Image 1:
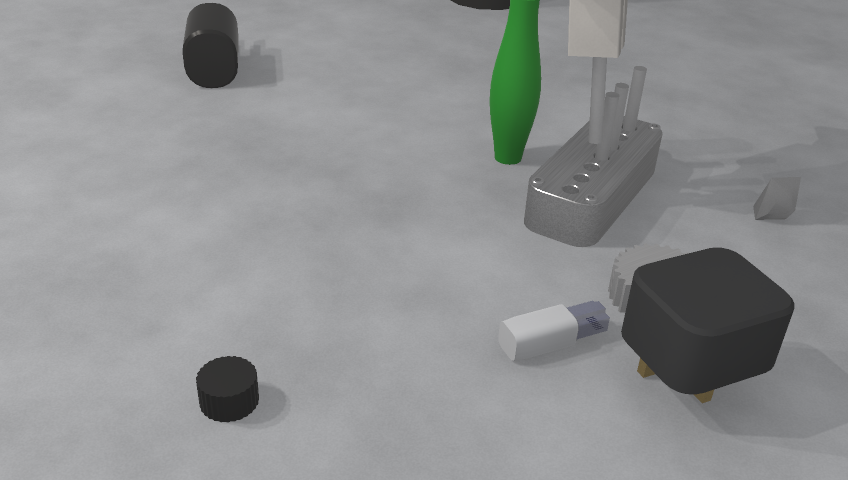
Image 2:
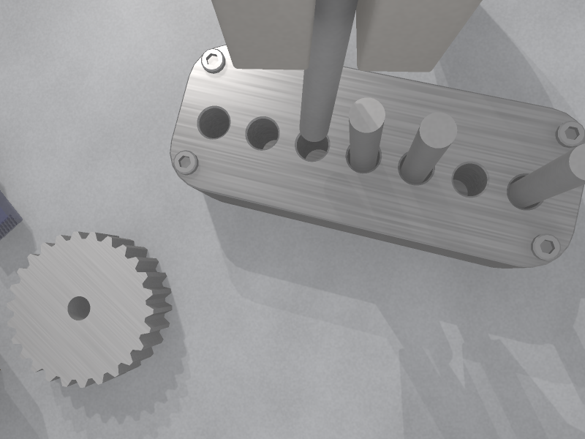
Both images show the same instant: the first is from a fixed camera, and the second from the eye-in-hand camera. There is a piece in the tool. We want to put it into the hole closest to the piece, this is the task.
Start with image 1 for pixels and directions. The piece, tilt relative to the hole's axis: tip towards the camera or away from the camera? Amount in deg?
Towards, 8°
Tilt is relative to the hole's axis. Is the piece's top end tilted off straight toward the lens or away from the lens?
Away from the lens, 8 degrees.
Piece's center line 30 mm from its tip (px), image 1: [598, 77]
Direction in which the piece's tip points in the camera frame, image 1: [0.03, 0.90, 0.42]
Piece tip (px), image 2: [314, 128]
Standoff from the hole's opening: 12.6 mm
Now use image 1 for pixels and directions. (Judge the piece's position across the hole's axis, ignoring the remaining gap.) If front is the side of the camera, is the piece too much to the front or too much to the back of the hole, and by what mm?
Too much to the back, 1.4 mm.
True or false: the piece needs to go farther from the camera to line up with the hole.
False
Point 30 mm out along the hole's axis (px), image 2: [299, 104]
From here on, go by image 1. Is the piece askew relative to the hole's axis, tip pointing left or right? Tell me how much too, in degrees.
Right, 6°
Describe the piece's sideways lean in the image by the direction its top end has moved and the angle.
Left, 6°
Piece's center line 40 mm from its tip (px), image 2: [331, 17]
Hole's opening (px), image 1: [591, 166]
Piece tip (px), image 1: [595, 141]
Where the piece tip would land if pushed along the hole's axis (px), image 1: [591, 165]
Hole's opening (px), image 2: [312, 144]
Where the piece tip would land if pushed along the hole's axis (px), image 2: [318, 142]
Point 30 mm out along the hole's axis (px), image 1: [601, 108]
